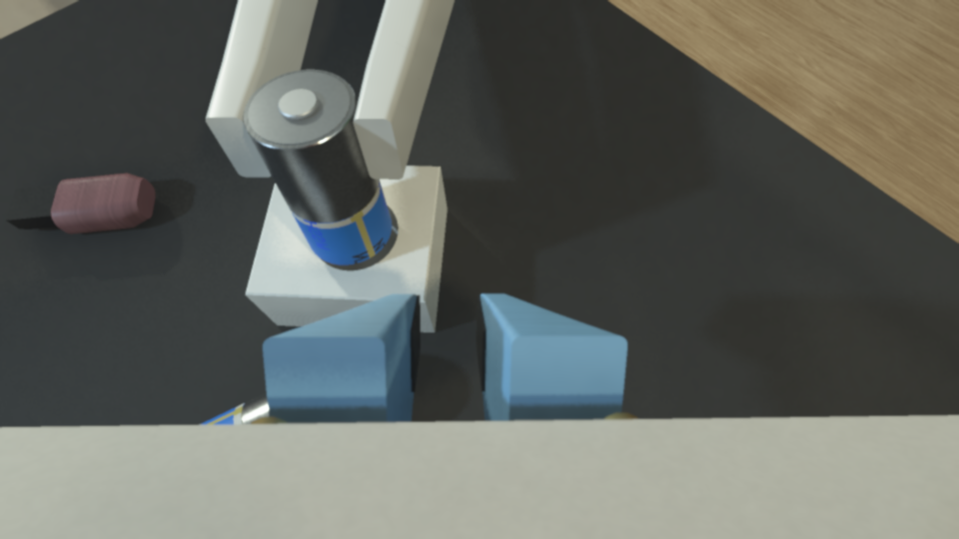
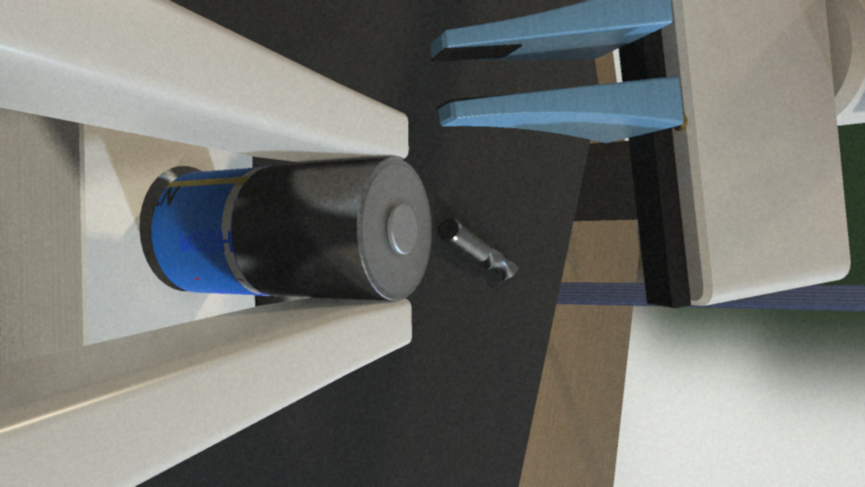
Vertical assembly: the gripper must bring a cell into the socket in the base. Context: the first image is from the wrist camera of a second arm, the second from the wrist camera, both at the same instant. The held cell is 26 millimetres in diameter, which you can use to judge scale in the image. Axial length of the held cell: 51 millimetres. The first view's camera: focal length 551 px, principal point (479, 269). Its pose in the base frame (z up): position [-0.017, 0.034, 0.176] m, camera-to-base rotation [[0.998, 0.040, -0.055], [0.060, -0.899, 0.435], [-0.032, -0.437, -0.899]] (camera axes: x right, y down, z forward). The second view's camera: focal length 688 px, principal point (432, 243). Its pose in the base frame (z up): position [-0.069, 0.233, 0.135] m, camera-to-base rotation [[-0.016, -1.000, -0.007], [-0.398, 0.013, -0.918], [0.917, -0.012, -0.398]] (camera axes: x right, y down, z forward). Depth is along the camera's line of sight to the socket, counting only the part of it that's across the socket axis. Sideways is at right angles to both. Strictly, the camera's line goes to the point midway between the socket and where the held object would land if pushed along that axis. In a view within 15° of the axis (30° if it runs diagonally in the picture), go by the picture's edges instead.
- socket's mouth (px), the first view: (355, 232)
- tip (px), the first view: (350, 229)
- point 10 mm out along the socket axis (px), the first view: (347, 215)
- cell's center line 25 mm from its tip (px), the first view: (328, 176)
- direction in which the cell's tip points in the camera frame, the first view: [0.03, 0.51, 0.86]
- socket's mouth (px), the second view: (188, 228)
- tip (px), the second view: (200, 232)
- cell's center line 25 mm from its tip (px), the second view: (291, 230)
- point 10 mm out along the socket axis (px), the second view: (225, 227)
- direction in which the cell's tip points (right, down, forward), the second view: [-0.88, 0.00, 0.47]
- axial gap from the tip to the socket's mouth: 3 mm
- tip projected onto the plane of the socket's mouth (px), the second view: (191, 232)
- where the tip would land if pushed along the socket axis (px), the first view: (352, 233)
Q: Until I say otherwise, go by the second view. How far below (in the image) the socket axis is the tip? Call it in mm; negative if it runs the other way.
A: 1
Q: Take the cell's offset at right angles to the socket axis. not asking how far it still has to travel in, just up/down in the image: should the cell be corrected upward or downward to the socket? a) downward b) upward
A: b
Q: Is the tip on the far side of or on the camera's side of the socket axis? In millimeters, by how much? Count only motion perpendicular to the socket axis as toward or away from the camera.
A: 1 mm to the far side
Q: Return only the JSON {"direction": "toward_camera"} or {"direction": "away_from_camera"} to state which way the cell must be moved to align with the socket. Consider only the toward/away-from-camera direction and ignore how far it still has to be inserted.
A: {"direction": "toward_camera"}
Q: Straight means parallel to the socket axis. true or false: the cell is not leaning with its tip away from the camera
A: false
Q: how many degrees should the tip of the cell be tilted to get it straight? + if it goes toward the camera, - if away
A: +5°
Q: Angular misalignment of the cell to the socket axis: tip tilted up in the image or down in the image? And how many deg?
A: 0 degrees
